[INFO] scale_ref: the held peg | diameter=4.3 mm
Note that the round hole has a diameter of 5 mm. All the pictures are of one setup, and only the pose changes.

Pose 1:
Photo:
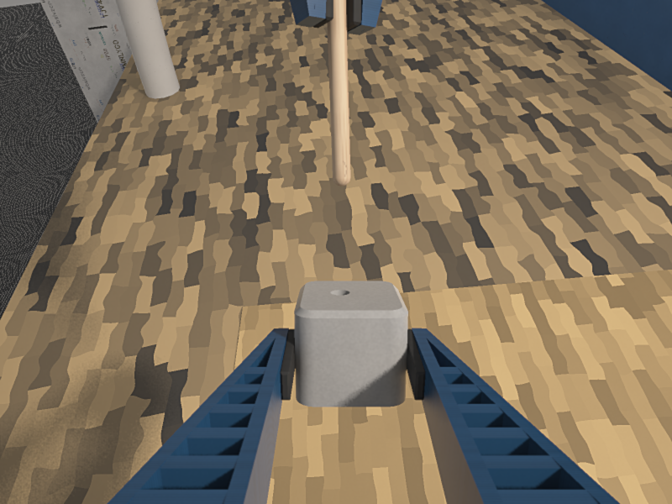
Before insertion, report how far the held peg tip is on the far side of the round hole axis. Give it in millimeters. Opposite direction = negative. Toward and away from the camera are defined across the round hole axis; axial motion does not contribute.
-3.8

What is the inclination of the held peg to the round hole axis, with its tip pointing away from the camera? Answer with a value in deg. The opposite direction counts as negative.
2

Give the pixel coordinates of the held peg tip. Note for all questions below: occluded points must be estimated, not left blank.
(341, 186)

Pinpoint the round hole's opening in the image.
(340, 292)

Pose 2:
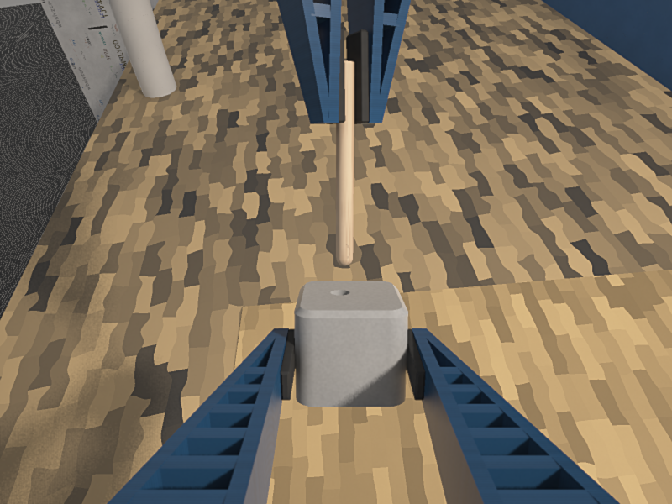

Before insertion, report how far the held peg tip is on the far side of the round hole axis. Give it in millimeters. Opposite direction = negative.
0.7

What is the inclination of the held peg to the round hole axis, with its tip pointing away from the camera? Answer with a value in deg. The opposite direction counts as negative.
0

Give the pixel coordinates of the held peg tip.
(344, 265)

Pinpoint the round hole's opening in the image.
(340, 292)

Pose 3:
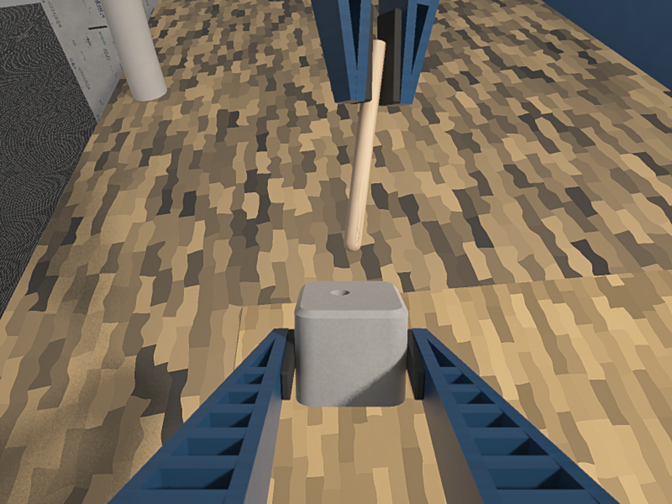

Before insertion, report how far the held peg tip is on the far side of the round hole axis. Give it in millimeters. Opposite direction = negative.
-5.7

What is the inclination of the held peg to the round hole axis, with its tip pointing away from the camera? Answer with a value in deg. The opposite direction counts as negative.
-7

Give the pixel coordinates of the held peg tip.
(351, 251)

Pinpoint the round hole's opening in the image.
(340, 292)

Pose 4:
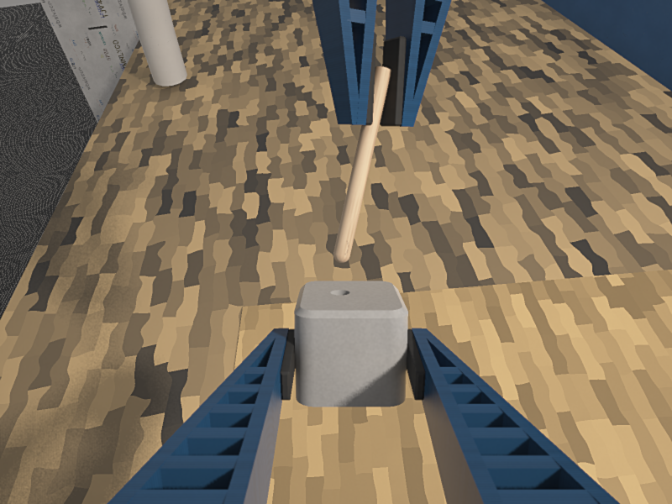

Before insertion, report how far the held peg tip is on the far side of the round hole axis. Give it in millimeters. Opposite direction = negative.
0.3

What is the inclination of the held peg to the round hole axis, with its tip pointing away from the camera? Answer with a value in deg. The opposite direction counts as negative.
-7

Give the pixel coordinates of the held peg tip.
(339, 262)

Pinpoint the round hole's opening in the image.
(340, 292)

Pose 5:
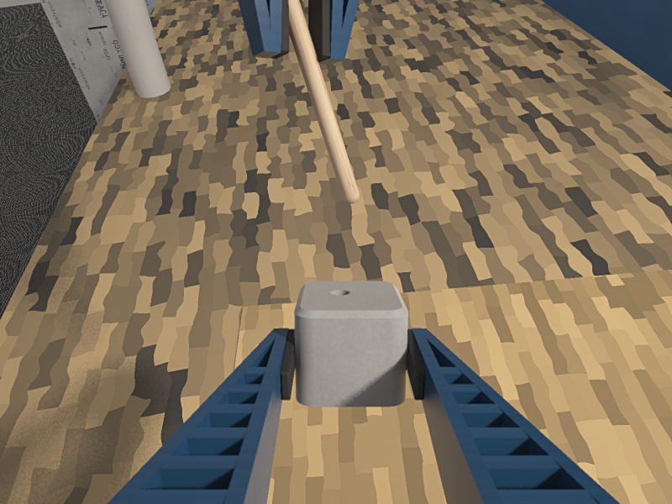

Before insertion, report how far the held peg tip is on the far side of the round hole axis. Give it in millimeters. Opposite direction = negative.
1.5

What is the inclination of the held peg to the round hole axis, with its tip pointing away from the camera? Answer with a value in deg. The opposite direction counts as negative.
10

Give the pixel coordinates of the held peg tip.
(353, 203)

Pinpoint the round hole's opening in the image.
(340, 292)

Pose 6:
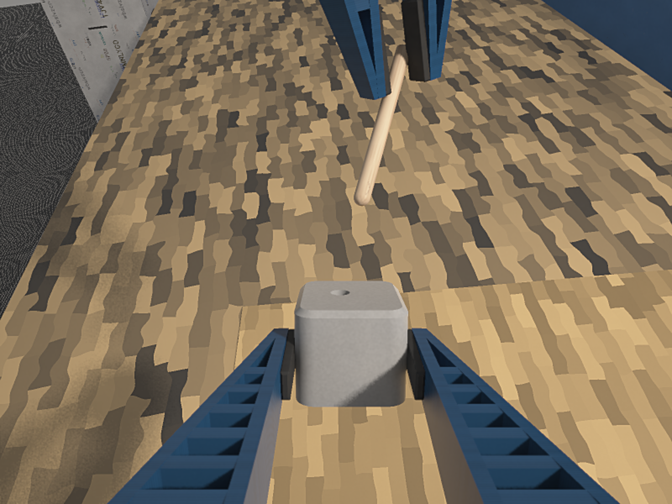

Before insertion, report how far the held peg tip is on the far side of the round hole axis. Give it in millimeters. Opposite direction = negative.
3.7

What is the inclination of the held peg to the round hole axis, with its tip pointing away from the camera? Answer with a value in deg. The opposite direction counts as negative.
-28

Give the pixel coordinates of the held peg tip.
(359, 205)

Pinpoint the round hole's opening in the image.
(340, 292)

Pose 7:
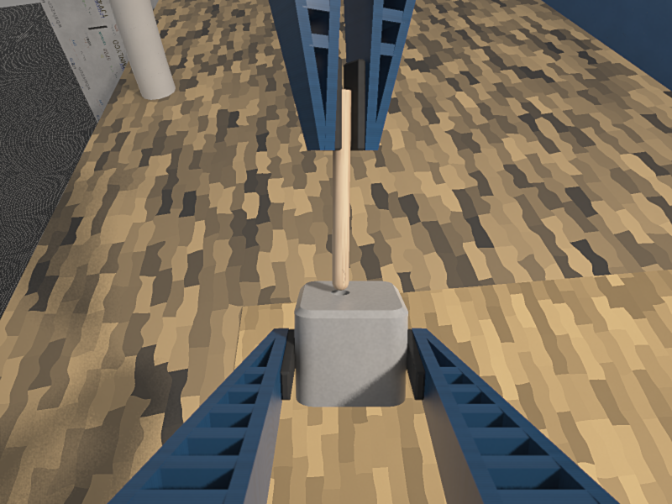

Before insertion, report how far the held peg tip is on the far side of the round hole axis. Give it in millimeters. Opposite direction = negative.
0.0

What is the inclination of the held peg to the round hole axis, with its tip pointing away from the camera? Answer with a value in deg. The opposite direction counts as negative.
0

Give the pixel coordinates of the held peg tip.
(340, 290)

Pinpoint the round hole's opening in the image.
(340, 292)

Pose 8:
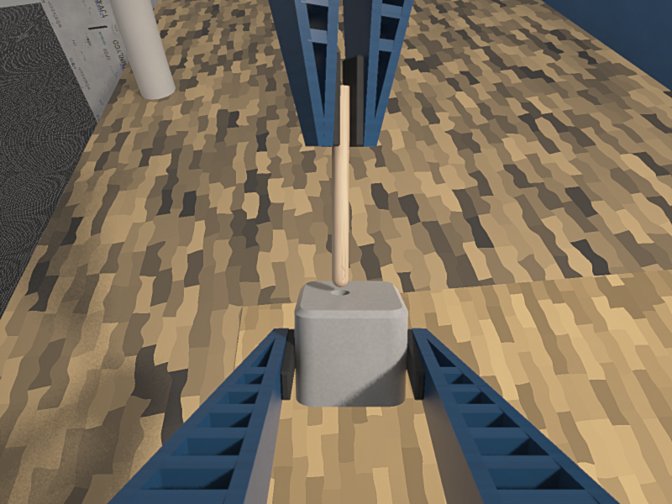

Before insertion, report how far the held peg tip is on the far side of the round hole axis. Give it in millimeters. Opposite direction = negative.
0.0

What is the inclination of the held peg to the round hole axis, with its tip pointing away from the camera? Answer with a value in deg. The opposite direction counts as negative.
0

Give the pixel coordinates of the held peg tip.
(340, 286)

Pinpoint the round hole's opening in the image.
(340, 292)
